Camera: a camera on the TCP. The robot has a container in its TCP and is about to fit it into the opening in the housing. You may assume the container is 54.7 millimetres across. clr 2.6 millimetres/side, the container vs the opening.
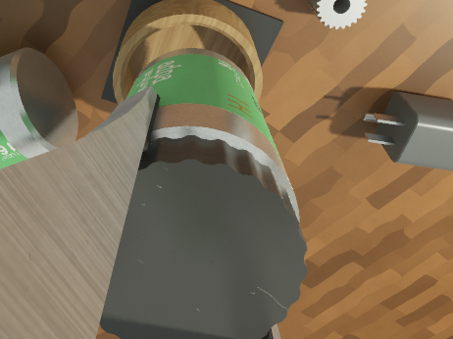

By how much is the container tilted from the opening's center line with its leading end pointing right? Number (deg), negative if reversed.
0.9
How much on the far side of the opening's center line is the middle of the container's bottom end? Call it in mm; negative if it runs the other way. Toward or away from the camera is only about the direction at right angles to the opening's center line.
0
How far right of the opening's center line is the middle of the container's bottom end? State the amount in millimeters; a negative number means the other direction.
2
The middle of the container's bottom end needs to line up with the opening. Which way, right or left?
left
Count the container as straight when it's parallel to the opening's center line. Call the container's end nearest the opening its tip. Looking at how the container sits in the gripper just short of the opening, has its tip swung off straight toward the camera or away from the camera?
Its tip has swung 11.5° away from the camera.
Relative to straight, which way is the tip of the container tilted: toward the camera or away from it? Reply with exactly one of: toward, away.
away
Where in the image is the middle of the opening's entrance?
(187, 86)
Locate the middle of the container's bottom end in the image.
(191, 108)
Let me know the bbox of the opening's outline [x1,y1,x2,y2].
[124, 26, 250, 137]
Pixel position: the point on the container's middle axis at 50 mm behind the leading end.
(190, 160)
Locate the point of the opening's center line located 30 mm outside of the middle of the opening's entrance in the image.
(187, 120)
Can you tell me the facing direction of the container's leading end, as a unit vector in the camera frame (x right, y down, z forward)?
[0.01, -0.33, 0.95]
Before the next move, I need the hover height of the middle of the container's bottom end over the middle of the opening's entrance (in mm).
21 mm
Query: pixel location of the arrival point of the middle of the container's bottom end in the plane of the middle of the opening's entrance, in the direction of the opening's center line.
(191, 86)
